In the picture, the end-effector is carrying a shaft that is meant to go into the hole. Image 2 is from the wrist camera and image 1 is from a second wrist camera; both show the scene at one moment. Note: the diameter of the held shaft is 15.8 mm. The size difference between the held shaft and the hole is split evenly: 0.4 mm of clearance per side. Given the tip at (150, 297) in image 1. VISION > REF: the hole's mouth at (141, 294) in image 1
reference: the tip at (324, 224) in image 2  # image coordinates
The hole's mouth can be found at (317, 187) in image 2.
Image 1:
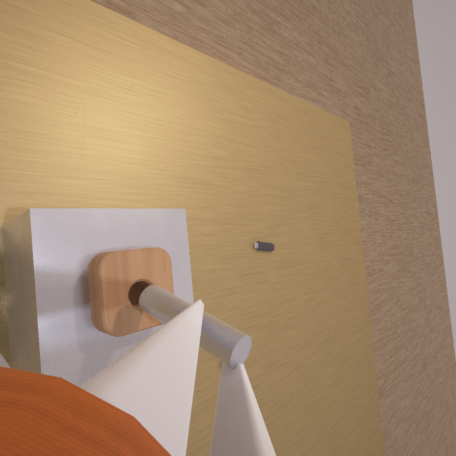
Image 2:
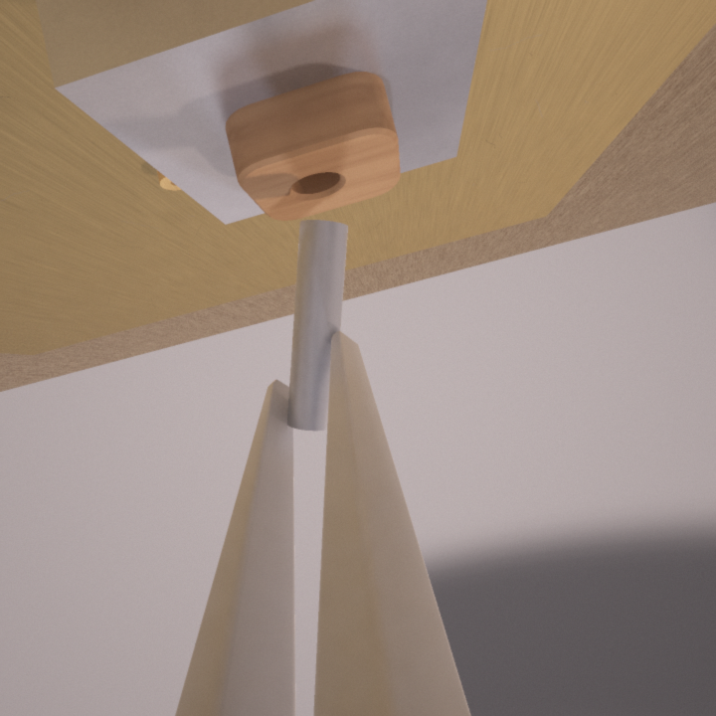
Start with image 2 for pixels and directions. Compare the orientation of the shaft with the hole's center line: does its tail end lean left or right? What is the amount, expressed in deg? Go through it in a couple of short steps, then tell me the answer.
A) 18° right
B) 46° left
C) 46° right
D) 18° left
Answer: Tip at (324, 224)
50 mm back along its center line: (313, 375)
If it were straight, that would be at (361, 373)
The difference has a component of 47.9 px left
At about 3.04 px/mm, that's 47.9 / 3.04 = 15.8 mm
Its tail end leans asin(15.8 / 50) = 18° that way, so its tip points right
Answer: D
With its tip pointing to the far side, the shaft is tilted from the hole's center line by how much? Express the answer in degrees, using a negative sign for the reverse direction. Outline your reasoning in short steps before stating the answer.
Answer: If it were straight, the shaft would be seen about 71° from end-on
It's seen about 81° from end-on
Its tail end leans 81 - 71 = 10° to the far side, so its tip points to the near side
Answer: -10
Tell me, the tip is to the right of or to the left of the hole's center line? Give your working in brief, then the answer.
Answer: Tip at (324, 224), hole at (317, 187)
Gap along the axis ≈ 13.4 mm
Pushed straight in, it lands at (314, 185)
Its miss has a component of 2.3 px left
Scale that way ≈ 3.03 px/mm
Offset = 2.3 / 3.03 = 0.8 mm
Answer: Left
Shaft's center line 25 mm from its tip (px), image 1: (179, 314)
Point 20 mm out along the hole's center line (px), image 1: (158, 296)
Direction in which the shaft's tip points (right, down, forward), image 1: [-0.76, -0.23, 0.60]
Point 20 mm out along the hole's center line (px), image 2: (331, 244)
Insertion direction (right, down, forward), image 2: [-0.24, -0.97, 0.06]
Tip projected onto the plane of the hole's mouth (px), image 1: (139, 296)
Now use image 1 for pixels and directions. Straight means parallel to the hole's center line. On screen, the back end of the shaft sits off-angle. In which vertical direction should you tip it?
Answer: Up
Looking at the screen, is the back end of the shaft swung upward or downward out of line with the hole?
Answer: downward
